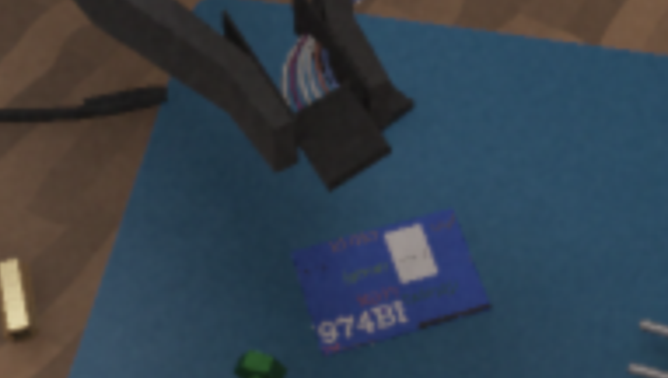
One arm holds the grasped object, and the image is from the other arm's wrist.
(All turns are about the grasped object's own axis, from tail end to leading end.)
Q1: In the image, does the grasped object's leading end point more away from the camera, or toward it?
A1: toward
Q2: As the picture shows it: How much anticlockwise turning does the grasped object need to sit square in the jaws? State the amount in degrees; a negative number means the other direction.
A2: -18
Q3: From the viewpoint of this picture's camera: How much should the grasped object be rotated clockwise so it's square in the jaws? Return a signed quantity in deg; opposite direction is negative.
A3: 18
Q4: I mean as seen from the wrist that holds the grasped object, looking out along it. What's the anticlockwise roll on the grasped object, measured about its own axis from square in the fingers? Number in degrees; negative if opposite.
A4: -18
